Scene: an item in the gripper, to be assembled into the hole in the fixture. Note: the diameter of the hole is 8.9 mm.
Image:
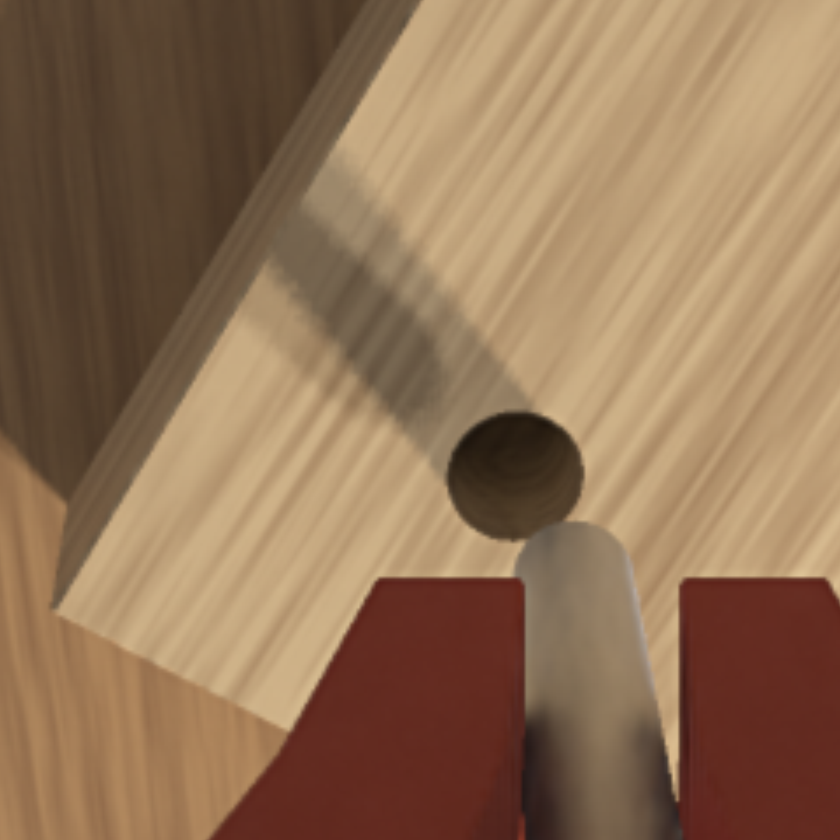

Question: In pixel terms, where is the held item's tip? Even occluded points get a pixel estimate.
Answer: (572, 573)
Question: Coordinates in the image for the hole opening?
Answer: (515, 476)
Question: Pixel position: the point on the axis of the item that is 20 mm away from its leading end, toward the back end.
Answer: (584, 680)
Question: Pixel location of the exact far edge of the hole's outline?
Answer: (535, 537)
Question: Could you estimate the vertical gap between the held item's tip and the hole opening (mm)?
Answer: 6
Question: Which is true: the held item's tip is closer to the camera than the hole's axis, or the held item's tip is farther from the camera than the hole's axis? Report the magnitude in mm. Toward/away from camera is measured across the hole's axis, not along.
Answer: 5 mm farther
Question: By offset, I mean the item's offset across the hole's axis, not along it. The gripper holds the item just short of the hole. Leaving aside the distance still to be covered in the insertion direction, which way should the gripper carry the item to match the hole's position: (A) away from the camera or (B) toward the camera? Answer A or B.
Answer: B
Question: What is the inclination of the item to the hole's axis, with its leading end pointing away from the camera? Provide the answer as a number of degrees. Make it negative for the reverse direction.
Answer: 5
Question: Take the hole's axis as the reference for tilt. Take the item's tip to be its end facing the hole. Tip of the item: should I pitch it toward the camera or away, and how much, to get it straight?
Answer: Toward, 5°
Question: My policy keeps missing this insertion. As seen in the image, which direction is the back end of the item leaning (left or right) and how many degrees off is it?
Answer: Left, 4 degrees
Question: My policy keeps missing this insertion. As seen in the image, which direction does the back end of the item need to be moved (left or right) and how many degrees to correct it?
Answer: Right, 4 degrees
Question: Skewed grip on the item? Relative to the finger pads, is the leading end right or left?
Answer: Left
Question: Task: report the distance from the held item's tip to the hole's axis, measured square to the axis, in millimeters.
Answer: 5
